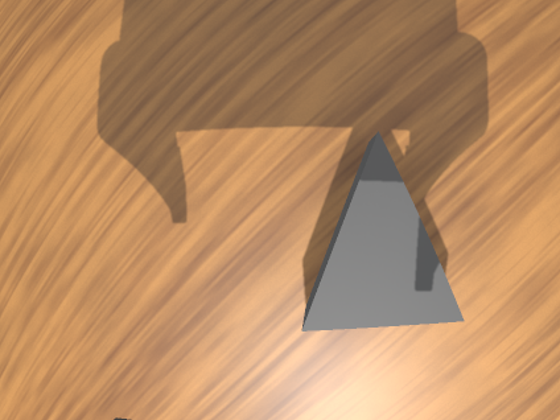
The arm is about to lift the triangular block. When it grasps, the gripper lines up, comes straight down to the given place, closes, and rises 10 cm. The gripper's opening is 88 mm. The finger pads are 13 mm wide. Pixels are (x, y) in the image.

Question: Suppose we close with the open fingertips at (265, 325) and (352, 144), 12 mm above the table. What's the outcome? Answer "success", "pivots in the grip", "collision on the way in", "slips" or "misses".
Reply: collision on the way in
